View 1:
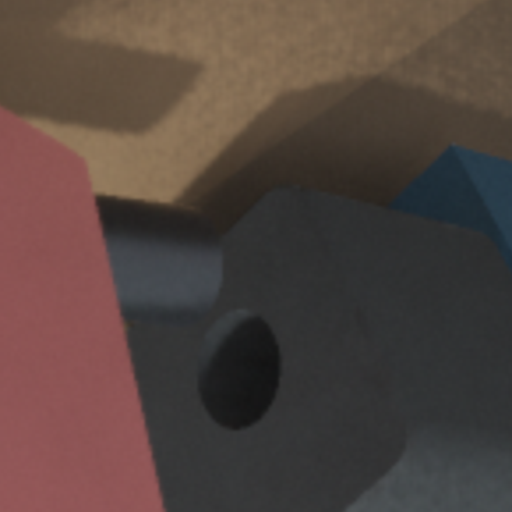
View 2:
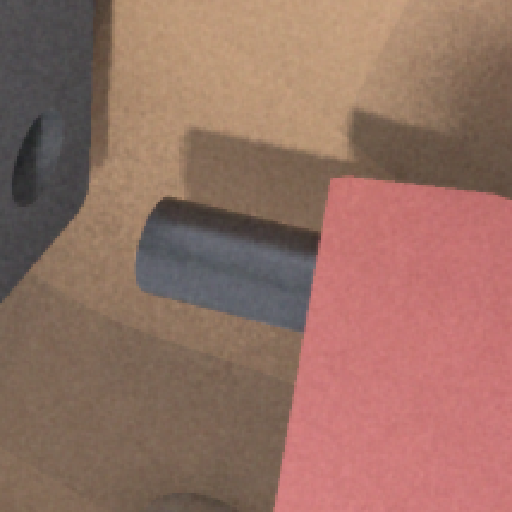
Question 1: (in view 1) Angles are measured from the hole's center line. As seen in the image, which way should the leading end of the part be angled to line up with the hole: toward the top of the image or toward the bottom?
bottom

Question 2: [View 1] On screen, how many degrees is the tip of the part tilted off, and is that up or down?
4°, up

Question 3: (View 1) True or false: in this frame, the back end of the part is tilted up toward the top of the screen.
False

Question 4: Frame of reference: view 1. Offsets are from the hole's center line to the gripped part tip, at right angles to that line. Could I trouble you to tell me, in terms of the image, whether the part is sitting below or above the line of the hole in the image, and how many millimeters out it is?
Above, 7 mm

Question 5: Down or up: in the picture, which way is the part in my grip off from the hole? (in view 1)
up

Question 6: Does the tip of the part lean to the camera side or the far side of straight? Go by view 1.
It leans to the camera side, by 4°.

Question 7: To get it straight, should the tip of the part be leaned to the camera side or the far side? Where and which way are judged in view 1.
Lean it 4° to the far side.

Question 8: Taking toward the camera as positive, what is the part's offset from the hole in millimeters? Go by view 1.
4 mm
